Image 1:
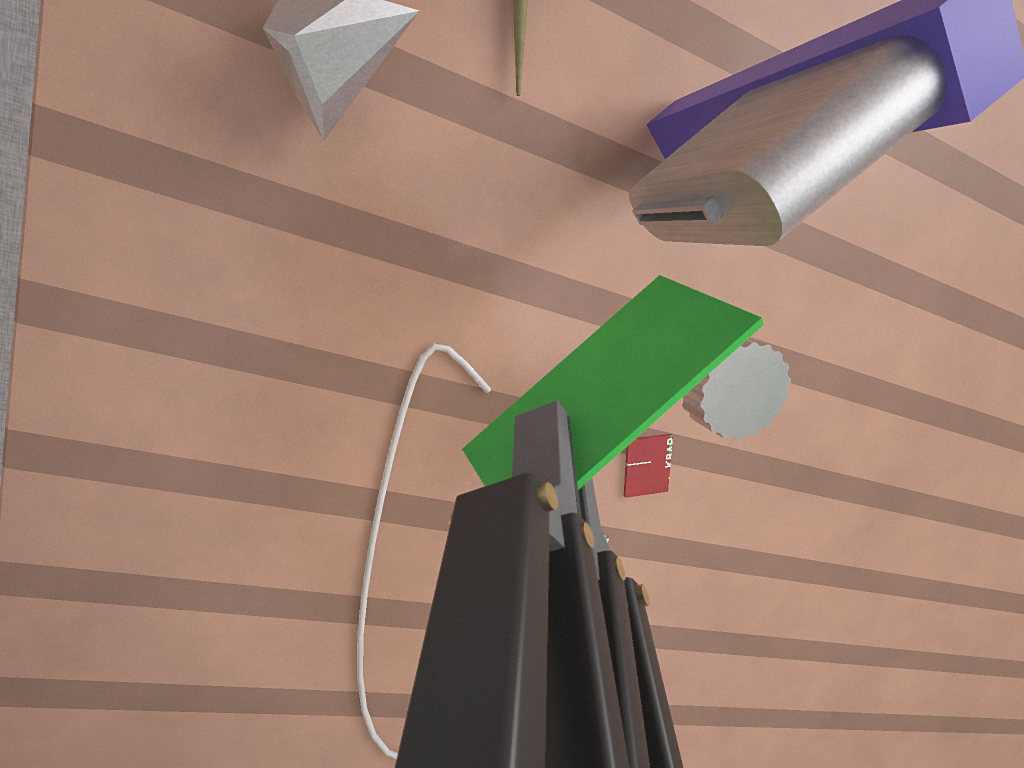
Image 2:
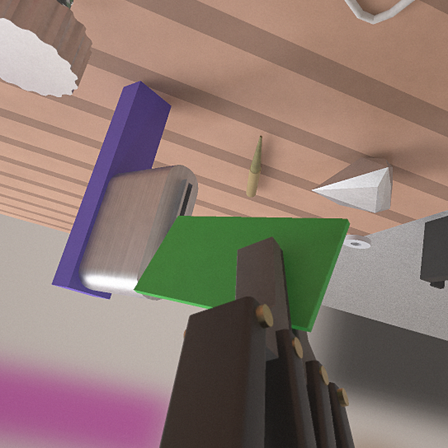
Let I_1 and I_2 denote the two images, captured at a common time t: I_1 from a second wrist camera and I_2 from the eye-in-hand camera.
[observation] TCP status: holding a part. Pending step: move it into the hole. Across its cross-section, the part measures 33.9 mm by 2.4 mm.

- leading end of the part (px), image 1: [706, 296]
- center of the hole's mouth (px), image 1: [667, 216]
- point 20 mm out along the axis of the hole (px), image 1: [610, 263]
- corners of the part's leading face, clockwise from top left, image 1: [659, 274], [762, 316], [764, 324], [662, 280]
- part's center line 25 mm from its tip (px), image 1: [631, 363]
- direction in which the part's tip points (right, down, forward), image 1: [0.75, -0.66, 0.02]
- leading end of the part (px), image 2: [158, 252]
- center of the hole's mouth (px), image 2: [180, 218]
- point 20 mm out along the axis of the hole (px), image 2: [214, 218]
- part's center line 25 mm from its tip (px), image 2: [205, 257]
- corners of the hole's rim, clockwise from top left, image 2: [188, 182], [192, 185], [172, 257], [168, 255]
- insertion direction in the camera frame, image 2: [-0.77, 0.01, 0.63]
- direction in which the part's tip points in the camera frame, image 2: [-0.75, -0.02, 0.66]
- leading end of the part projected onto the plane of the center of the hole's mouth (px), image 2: [140, 251]
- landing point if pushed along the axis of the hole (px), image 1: [741, 268]
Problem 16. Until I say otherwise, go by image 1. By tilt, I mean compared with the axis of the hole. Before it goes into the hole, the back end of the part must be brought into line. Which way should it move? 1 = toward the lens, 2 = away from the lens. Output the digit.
2
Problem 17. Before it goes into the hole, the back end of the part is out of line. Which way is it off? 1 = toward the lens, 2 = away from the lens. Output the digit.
1
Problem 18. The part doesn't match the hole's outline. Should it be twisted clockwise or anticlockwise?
anticlockwise
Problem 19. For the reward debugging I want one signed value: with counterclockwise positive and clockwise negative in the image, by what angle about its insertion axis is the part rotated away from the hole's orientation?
-16°
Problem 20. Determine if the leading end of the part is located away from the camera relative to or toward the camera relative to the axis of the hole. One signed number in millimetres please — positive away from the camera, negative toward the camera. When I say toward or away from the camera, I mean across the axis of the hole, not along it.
-12.5
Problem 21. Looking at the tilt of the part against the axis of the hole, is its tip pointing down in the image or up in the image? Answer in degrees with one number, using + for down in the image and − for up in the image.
-2
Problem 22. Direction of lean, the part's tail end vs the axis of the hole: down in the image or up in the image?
down
